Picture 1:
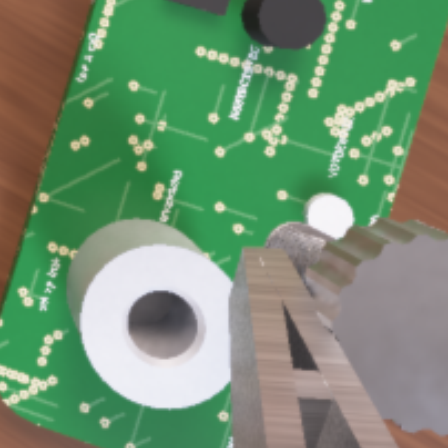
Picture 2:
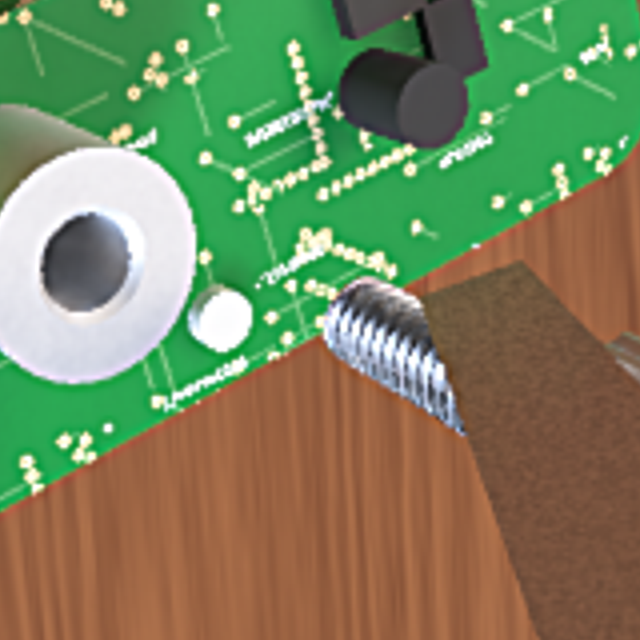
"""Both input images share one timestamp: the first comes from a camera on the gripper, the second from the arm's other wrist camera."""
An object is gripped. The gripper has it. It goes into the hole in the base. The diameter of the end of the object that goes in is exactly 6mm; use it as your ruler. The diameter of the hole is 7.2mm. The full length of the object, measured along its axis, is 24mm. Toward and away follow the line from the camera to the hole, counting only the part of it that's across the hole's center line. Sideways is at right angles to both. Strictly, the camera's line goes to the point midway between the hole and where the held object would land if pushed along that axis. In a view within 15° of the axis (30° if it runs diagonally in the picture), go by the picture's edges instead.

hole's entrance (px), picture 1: (163, 326)
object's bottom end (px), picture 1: (294, 251)
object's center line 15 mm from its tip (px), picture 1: (373, 299)
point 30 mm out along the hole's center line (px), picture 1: (243, 446)
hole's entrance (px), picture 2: (91, 265)
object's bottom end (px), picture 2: (357, 316)
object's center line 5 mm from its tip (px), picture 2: (415, 350)
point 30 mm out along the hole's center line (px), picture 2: (409, 456)
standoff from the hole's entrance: 0.0095 m
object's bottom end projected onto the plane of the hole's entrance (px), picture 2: (265, 270)
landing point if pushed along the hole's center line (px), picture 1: (264, 230)
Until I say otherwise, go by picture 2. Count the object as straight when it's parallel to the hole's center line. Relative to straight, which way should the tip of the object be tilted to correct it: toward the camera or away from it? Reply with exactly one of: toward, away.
away
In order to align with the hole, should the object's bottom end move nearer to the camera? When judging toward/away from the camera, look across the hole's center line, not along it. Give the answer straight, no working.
yes
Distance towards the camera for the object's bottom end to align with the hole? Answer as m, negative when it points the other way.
+0.0133
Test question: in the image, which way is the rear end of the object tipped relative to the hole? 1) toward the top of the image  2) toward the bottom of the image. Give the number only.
2
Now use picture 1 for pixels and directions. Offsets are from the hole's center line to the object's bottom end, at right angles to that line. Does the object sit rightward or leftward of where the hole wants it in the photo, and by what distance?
Rightward, 10.2 mm
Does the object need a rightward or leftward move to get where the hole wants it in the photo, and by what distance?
Leftward, 10.2 mm
